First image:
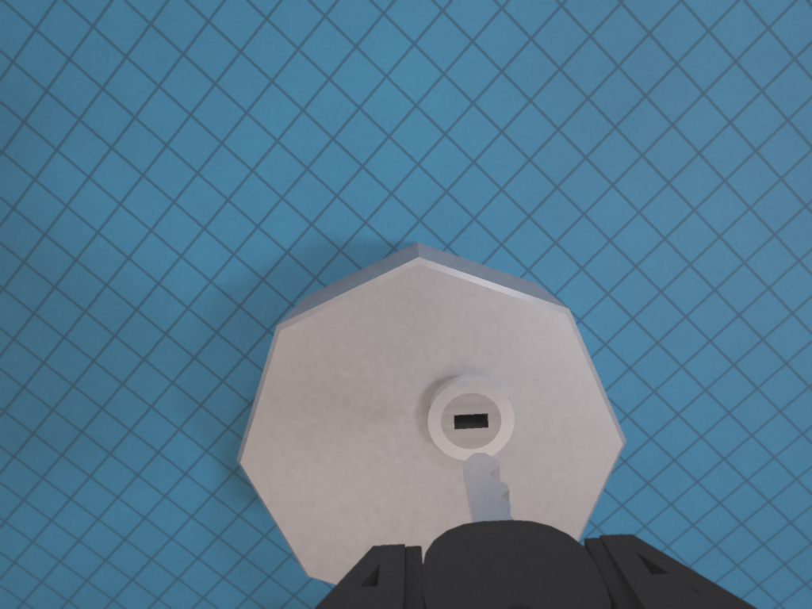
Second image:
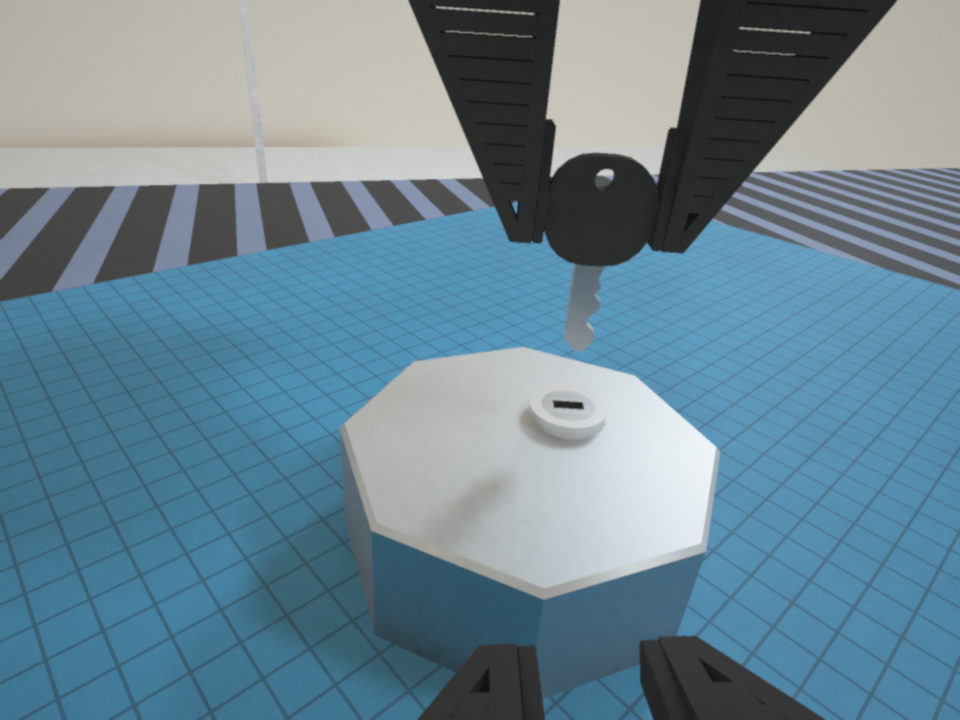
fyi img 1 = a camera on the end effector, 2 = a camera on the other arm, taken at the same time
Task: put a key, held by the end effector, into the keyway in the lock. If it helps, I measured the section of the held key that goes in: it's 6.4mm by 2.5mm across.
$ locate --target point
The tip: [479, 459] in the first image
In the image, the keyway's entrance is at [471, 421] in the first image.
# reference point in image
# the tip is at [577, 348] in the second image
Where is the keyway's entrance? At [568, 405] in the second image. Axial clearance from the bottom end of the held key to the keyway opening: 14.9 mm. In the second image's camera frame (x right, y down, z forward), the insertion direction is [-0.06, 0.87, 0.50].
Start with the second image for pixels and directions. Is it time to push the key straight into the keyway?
Yes. It's lined up and straight, so guide it straight in.
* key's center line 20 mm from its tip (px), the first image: [497, 533]
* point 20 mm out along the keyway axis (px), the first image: [484, 474]
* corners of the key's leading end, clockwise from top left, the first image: [473, 453], [484, 452], [485, 465], [474, 466]
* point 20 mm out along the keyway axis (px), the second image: [581, 327]
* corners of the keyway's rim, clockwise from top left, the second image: [552, 400], [582, 402], [584, 409], [553, 407]
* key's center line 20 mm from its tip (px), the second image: [591, 260]
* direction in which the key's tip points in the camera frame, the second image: [-0.06, 0.87, 0.50]
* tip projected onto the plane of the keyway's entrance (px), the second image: [567, 405]
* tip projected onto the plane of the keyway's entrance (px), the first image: [470, 421]
